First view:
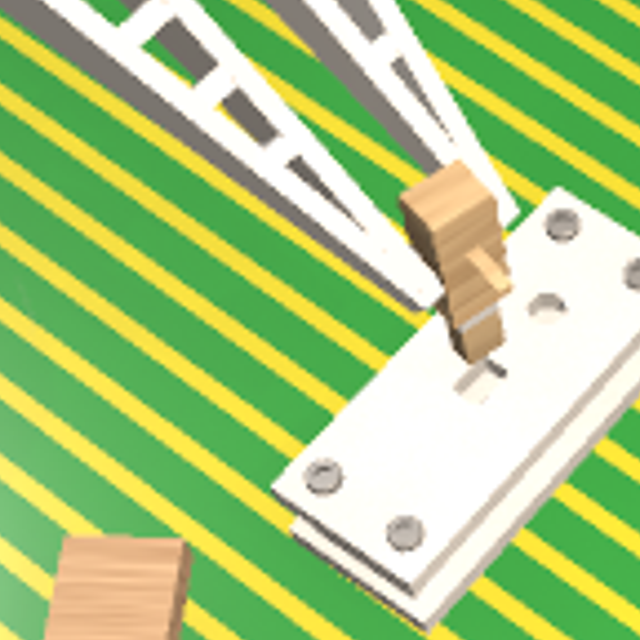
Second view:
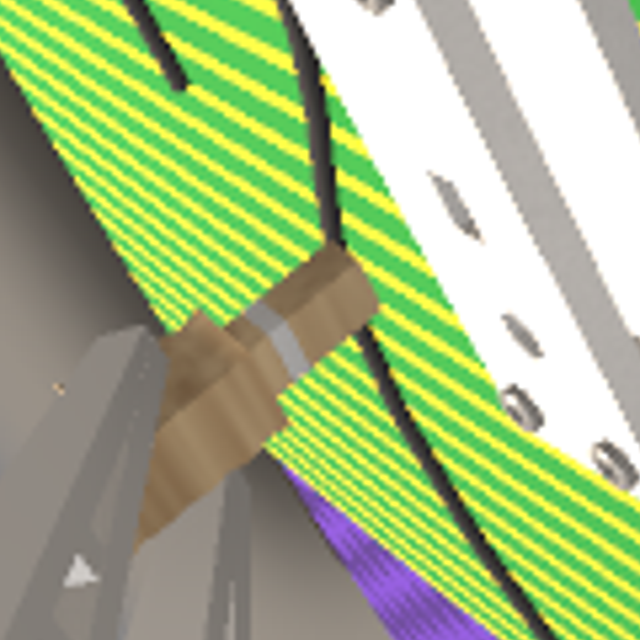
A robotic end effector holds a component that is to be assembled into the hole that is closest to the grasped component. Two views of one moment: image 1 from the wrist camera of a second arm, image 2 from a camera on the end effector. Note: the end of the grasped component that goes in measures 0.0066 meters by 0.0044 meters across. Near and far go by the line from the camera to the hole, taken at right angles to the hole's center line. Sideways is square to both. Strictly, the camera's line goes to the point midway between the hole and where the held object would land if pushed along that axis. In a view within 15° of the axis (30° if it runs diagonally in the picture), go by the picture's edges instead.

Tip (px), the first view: [478, 345]
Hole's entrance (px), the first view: [480, 379]
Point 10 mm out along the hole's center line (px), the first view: [472, 342]
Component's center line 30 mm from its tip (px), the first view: [449, 209]
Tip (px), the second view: [357, 274]
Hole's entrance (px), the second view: [455, 208]
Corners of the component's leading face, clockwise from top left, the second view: [329, 237], [360, 260], [384, 310], [353, 286]
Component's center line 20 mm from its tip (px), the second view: [178, 421]
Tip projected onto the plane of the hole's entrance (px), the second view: [447, 204]
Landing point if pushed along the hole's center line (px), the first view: [487, 383]
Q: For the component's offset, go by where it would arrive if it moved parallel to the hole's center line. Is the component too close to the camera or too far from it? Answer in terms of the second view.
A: Too far
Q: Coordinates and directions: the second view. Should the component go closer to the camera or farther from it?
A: Closer
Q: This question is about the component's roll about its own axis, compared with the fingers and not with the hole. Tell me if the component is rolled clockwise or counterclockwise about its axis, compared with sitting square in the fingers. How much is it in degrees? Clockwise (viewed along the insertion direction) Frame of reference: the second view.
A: Clockwise, 14 deg
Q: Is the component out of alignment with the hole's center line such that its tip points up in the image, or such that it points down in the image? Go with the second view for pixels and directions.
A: Up
